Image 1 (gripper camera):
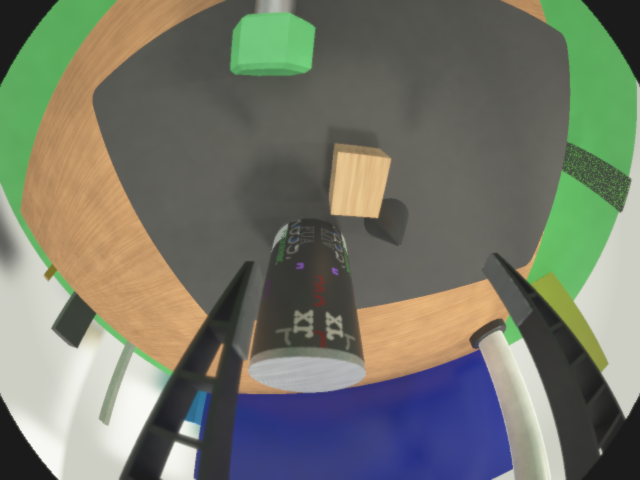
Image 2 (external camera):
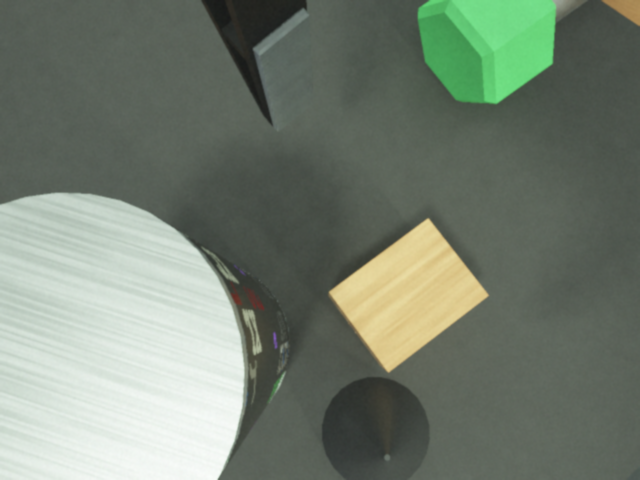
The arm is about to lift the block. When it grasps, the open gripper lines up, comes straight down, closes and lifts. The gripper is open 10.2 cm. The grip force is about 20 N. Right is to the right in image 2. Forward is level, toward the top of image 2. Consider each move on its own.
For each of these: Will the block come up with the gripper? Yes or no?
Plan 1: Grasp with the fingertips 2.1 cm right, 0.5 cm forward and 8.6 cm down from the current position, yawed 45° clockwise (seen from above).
No
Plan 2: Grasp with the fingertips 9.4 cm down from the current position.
Yes
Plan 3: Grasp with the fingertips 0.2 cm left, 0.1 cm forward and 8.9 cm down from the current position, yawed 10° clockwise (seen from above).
Yes
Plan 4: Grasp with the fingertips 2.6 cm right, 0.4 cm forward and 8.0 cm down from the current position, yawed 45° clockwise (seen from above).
No
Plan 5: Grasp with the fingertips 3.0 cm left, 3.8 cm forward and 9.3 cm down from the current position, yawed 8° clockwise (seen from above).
No
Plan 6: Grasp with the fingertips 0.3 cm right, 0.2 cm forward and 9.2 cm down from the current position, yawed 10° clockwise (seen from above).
Yes
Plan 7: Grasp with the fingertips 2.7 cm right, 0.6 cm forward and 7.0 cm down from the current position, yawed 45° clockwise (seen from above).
No
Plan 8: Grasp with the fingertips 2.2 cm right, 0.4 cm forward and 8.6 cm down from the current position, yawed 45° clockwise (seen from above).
No
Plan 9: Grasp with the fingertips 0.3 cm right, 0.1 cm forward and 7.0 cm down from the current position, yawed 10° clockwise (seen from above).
No
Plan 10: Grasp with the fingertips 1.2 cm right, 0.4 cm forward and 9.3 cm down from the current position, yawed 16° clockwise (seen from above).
Yes
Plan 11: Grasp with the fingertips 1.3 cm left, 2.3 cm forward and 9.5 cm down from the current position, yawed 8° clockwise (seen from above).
Yes
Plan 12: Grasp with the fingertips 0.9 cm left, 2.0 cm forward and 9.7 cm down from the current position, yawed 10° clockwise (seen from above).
Yes
